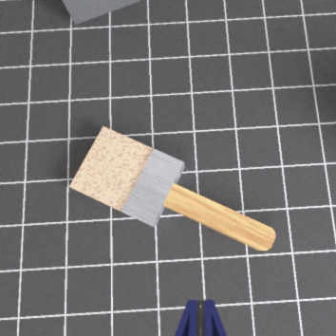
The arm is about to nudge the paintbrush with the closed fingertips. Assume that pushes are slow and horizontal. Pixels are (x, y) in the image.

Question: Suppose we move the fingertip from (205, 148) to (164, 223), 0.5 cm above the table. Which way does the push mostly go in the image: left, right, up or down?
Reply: down

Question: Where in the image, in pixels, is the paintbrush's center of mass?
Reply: (159, 190)

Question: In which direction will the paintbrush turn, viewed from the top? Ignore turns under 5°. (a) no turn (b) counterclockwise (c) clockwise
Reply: c
